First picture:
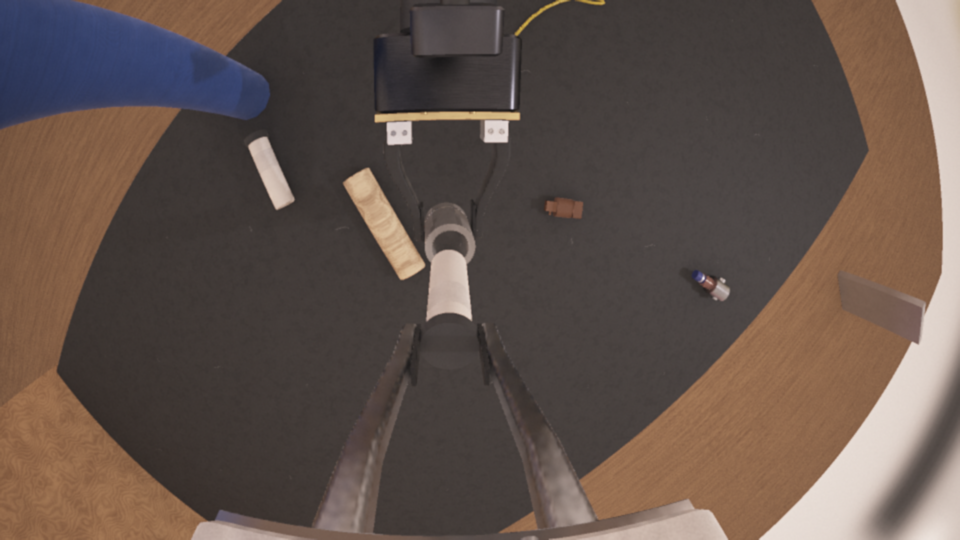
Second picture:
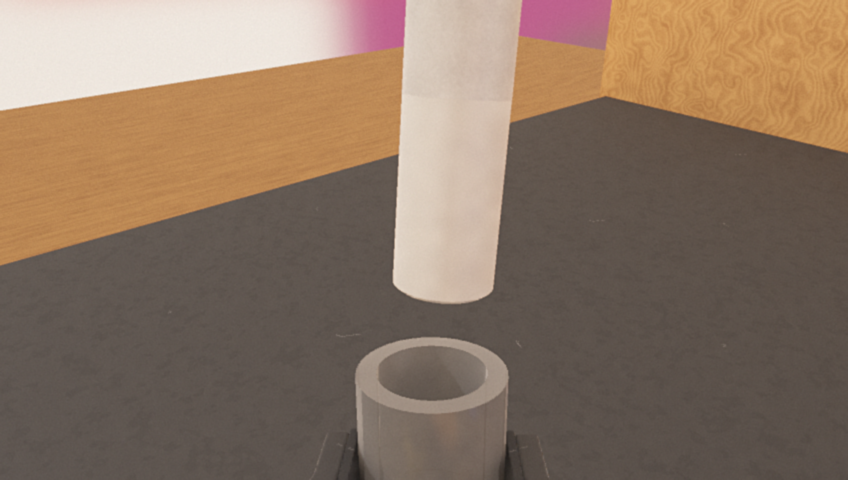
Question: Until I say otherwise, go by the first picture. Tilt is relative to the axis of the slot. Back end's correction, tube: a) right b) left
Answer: a
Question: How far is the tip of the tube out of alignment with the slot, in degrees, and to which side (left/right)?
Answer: 3.7 degrees, right
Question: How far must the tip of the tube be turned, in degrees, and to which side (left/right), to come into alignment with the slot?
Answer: 3.7 degrees, left
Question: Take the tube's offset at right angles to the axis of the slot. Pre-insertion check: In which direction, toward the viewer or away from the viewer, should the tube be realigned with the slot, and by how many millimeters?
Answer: Toward the viewer, 4 mm
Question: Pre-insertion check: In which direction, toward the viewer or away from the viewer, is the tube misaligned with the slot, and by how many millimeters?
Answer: Away from the viewer, 4 mm
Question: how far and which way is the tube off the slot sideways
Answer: 3 mm left
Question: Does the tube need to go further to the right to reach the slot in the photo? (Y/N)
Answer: Y
